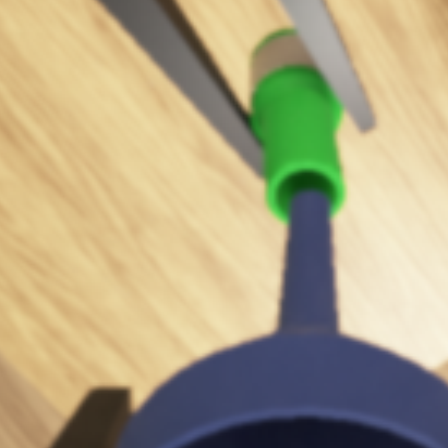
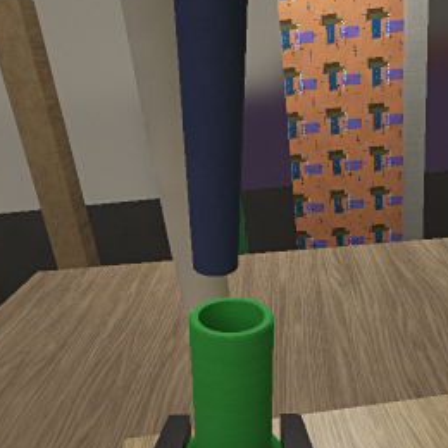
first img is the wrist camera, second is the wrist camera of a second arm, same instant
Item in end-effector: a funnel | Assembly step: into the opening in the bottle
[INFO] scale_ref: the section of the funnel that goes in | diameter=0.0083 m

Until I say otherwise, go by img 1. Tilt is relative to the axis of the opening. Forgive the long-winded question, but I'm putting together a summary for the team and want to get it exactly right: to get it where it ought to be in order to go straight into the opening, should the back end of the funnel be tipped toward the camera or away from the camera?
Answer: Away

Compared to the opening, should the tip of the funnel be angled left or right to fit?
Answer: Left.

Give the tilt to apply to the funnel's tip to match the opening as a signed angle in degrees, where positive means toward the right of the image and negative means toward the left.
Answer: -4°

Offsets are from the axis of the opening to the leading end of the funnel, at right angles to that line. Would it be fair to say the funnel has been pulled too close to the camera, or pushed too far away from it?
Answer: pulled
